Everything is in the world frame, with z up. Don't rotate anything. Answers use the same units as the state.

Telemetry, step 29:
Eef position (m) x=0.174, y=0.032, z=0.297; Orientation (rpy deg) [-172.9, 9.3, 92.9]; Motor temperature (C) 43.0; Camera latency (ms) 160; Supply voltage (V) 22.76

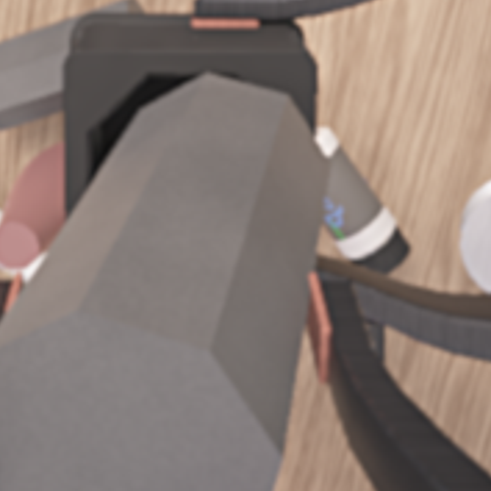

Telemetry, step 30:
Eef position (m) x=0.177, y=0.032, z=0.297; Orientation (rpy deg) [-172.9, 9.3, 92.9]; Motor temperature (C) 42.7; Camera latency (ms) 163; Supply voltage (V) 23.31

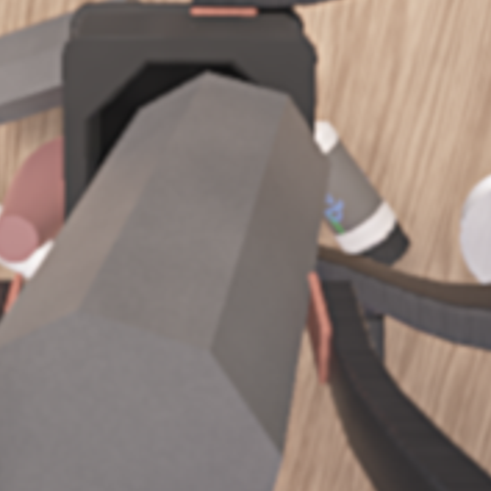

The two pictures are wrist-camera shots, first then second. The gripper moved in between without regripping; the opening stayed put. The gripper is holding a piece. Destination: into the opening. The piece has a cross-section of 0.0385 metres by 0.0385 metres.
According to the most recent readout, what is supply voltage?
23.31 V
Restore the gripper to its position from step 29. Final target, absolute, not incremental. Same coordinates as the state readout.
x=0.174, y=0.032, z=0.297
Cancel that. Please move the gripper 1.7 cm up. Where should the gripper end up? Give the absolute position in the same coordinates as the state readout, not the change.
x=0.177, y=0.032, z=0.314
